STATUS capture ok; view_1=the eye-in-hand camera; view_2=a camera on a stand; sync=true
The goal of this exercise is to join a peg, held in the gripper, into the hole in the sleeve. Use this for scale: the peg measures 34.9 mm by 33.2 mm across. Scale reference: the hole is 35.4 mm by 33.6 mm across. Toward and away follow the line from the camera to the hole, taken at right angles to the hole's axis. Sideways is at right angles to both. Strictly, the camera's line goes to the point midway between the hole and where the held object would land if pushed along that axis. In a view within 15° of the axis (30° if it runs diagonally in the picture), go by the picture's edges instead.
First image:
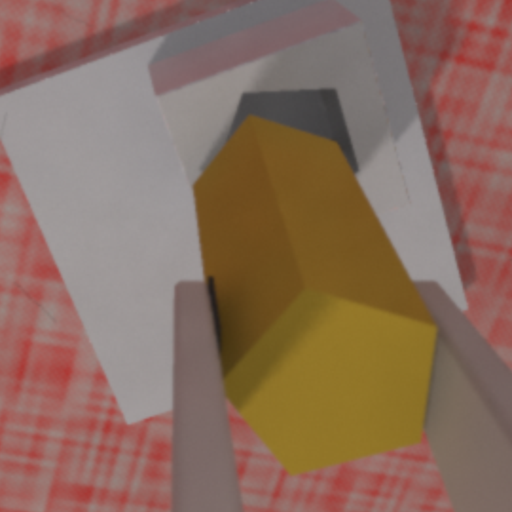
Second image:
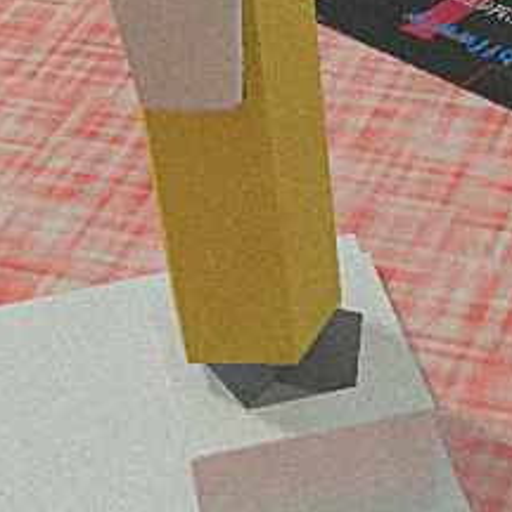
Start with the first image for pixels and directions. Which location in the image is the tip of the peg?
[270, 185]
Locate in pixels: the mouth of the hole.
[287, 151]
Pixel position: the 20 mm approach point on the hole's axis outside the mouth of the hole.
[305, 182]
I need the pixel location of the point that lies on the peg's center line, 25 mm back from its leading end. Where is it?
[284, 230]
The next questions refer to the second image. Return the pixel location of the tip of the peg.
[253, 317]
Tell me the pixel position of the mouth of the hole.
[284, 349]
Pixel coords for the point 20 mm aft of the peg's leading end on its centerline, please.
[241, 235]
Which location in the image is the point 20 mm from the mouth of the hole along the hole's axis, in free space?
[275, 272]
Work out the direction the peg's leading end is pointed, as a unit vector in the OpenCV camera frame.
[0.08, 0.75, 0.66]
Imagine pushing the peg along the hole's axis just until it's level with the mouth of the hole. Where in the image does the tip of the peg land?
[255, 333]
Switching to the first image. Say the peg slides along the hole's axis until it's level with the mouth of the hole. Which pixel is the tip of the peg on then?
[266, 178]
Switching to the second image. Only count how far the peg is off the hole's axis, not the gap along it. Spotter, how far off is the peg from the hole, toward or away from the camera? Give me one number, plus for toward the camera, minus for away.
-6 mm
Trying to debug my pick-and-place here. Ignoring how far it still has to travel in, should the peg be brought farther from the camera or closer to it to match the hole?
Closer
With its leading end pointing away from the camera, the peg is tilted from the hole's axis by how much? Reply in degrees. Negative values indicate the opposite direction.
-4
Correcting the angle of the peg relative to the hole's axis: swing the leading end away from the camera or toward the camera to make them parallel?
away
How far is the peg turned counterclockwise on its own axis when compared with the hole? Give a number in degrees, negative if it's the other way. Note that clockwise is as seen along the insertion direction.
-20
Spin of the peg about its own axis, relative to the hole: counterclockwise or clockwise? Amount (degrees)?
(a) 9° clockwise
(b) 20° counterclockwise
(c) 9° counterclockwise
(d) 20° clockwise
d
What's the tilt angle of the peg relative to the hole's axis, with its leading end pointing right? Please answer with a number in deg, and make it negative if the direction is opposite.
0
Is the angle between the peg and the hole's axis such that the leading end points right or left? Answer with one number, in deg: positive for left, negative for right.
0
